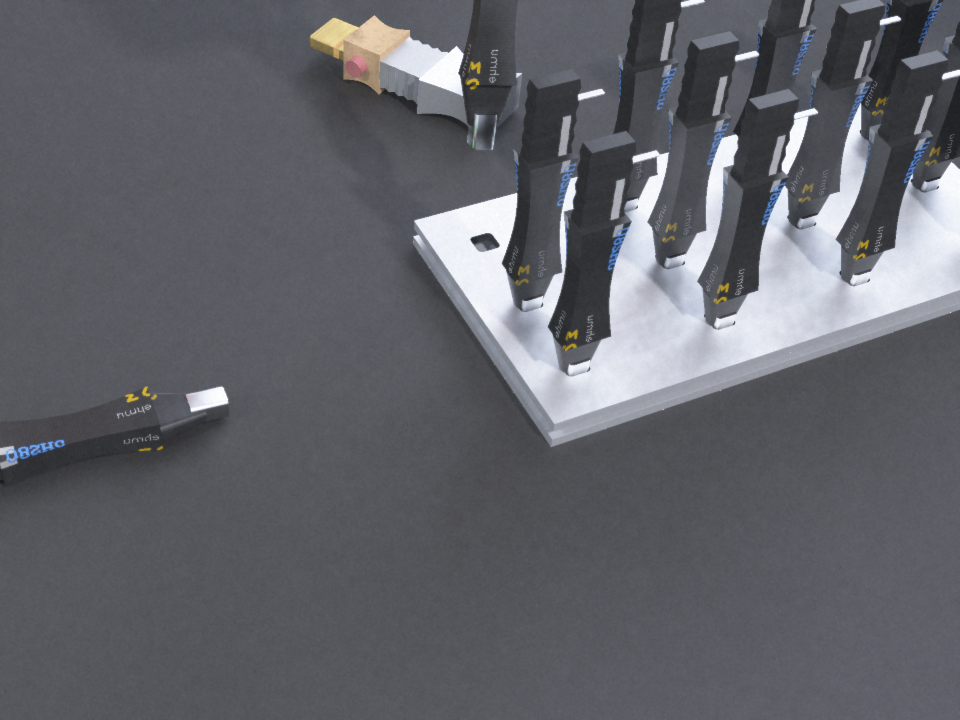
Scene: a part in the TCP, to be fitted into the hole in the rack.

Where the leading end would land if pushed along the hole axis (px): (472, 242)

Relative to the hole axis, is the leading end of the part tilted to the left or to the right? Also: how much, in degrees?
1 degree left

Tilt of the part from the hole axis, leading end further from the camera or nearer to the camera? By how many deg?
19 degrees nearer

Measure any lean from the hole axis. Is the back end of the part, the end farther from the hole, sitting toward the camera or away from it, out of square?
Away from it
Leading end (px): (480, 145)
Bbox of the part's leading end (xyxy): [466, 141, 494, 149]

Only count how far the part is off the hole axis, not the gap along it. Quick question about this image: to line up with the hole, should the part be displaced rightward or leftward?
It should be displaced rightward.

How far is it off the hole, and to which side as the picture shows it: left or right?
3.0 mm to the left
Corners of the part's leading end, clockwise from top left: (466, 141), (488, 141), (494, 149), (471, 149)

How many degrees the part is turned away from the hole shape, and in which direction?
13° clockwise

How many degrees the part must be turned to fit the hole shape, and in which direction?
13° counterclockwise
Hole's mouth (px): (485, 242)
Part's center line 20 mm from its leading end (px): (489, 58)

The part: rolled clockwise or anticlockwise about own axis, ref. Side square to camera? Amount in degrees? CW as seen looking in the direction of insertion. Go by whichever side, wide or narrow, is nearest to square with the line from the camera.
17 degrees anticlockwise
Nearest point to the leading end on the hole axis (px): (493, 146)
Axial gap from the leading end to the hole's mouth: 28.6 mm
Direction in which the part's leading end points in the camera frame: [-0.10, 0.89, 0.45]
